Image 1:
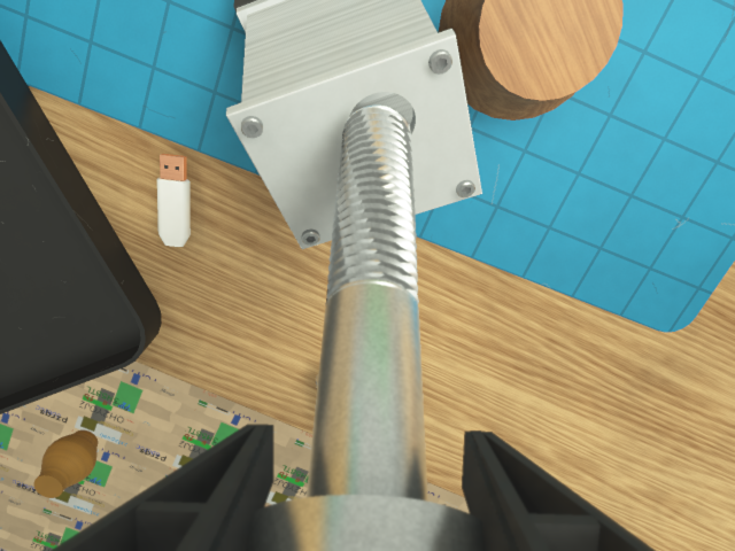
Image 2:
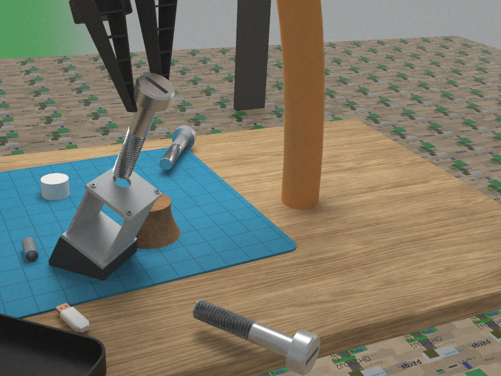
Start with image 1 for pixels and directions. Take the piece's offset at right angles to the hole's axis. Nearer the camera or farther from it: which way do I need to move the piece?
Farther from it.
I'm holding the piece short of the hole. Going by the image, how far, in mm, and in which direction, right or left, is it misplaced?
2.3 mm, left
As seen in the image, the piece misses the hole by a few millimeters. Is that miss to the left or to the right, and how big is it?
To the left, 2.3 mm
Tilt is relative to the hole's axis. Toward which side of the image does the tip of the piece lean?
Right
